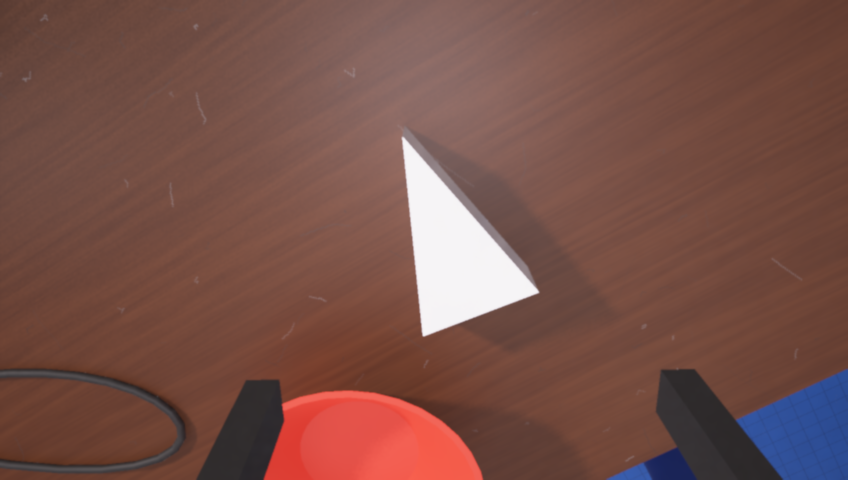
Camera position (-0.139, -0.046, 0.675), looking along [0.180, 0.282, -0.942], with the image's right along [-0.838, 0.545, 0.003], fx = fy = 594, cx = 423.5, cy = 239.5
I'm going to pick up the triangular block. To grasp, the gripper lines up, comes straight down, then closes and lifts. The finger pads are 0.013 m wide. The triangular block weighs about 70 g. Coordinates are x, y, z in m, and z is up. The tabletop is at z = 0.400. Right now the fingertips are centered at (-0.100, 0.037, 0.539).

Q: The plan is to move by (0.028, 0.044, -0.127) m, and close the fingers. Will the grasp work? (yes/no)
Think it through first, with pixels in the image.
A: Open fingertips: (349, 336) and (548, 331)
Their height above the table: 0.012 m
Way in: clear.
Between the pads: nothing. They close 0.003 m to the side of it.
Answer: no

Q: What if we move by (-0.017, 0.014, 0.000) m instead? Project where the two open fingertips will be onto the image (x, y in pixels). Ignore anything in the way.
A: (364, 403) and (734, 394)
